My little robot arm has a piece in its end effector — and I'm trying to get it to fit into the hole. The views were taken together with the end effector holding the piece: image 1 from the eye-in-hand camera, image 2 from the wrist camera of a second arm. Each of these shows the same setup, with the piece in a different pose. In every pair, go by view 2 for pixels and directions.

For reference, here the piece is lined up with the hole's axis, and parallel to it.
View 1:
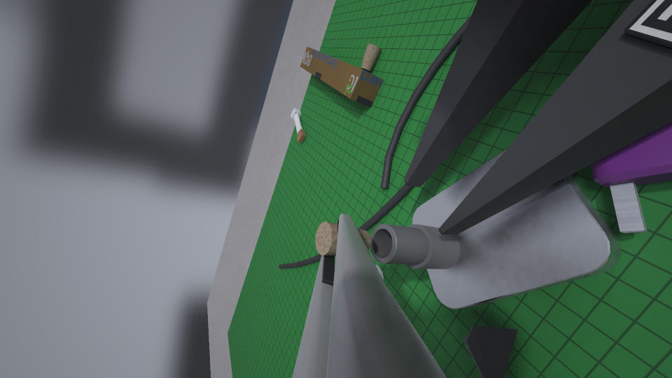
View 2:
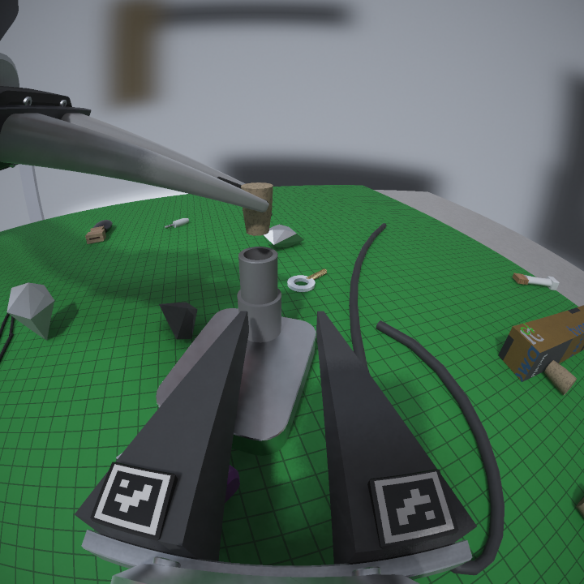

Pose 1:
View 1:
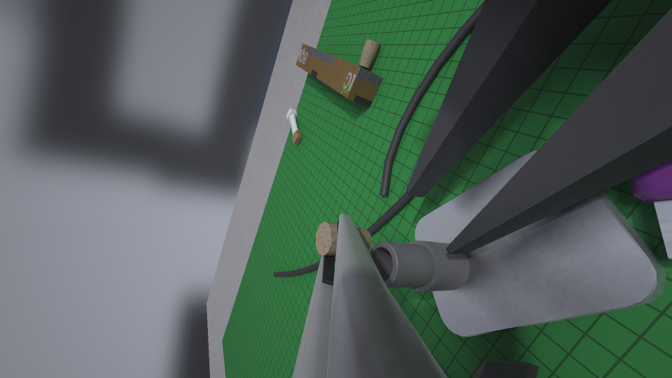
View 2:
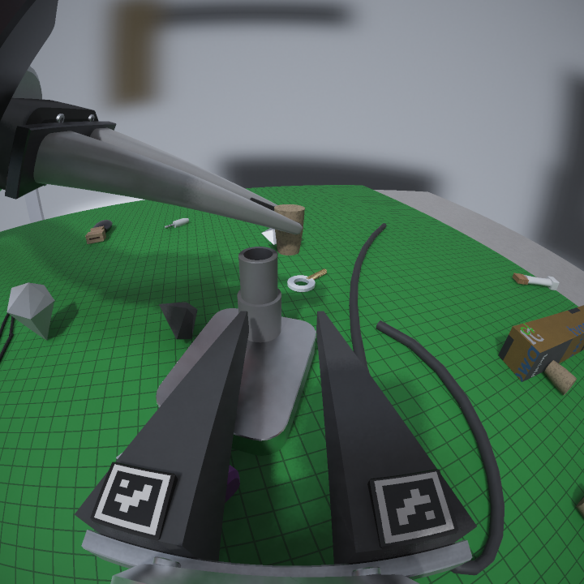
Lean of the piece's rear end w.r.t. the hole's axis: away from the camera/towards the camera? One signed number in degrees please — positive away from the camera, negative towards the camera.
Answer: 2

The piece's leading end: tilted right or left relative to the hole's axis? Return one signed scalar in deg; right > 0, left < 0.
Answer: 0

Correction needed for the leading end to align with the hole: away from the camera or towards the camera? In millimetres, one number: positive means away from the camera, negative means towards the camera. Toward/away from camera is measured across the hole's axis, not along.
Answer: -2.4

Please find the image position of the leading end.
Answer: (288, 251)

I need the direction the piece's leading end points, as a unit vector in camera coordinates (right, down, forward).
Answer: [-0.03, 0.87, 0.50]

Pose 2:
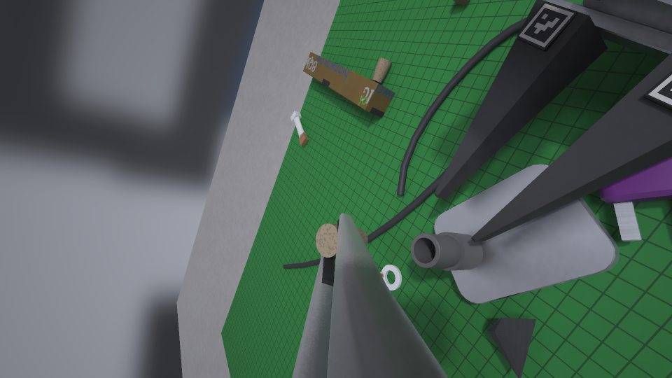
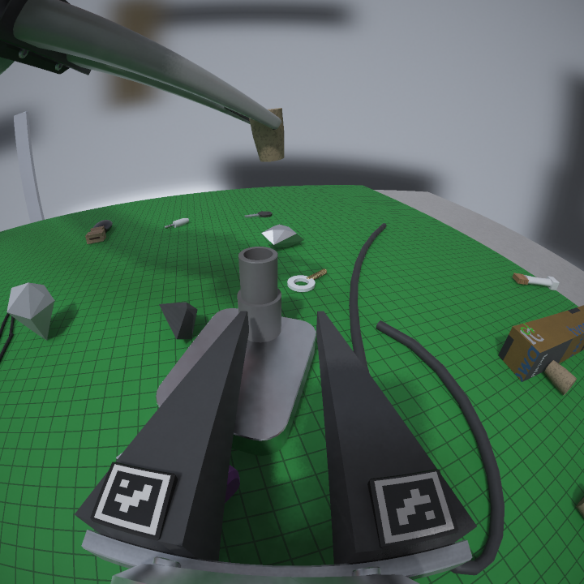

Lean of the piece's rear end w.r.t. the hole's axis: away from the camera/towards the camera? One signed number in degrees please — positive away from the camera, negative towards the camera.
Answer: -5

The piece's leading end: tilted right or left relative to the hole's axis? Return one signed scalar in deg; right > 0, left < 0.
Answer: 9

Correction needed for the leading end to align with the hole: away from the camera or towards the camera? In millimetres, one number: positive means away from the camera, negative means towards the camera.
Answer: -1.4

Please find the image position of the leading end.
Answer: (272, 158)

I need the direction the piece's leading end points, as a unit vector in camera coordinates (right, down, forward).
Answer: [0.12, 0.79, 0.61]
